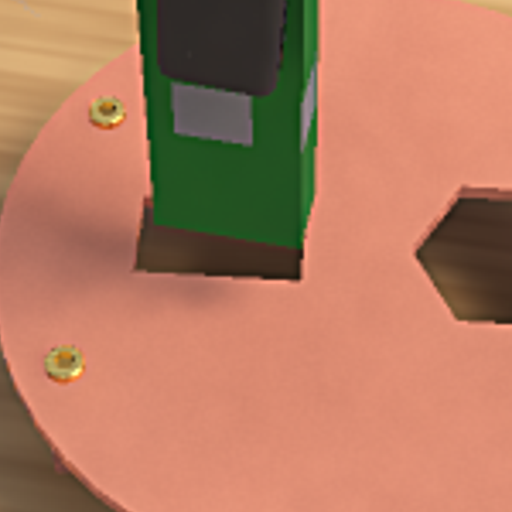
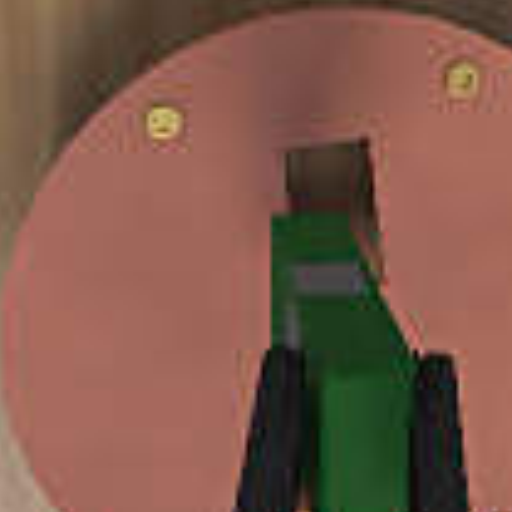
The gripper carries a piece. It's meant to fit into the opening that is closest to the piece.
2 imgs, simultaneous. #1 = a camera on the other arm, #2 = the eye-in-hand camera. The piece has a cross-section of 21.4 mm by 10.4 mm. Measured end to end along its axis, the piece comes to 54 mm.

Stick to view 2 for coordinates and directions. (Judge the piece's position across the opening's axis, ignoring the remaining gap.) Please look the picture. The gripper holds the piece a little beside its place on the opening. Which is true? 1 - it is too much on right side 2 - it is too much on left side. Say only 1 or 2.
2

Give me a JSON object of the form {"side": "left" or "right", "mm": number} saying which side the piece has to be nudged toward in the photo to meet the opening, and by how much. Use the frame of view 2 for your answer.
{"side": "right", "mm": 7.9}

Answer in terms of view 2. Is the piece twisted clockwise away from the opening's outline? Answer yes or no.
Yes

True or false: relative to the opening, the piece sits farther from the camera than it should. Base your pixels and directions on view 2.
True

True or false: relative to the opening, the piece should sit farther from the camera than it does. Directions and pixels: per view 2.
False

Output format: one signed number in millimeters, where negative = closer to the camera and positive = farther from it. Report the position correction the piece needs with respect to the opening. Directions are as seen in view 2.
-1.3
